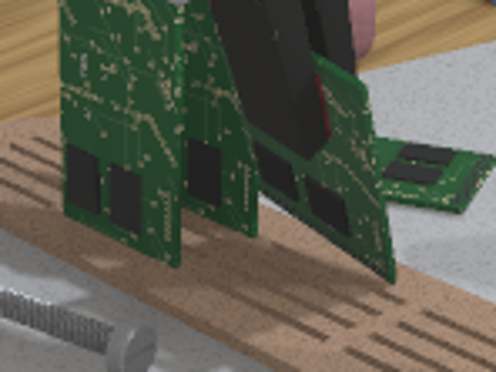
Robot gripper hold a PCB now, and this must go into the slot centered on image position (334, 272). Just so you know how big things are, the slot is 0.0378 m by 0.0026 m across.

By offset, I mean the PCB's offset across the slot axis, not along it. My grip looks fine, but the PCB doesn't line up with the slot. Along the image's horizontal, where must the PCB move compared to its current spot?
To the right of it.
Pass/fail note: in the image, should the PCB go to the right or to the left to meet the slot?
To the right
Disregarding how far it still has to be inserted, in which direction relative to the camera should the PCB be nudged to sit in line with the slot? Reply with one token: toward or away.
toward
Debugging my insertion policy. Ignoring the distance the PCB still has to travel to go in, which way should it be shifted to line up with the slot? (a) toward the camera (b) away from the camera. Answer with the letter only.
a
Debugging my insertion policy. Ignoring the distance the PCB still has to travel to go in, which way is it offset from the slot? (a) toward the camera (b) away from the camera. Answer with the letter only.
b
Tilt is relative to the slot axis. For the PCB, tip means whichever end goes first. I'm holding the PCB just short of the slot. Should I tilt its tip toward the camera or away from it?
Toward the camera.
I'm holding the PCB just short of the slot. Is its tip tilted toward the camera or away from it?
Away from the camera.
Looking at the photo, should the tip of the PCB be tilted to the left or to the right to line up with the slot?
To the left.
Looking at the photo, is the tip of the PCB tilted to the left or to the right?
To the right.
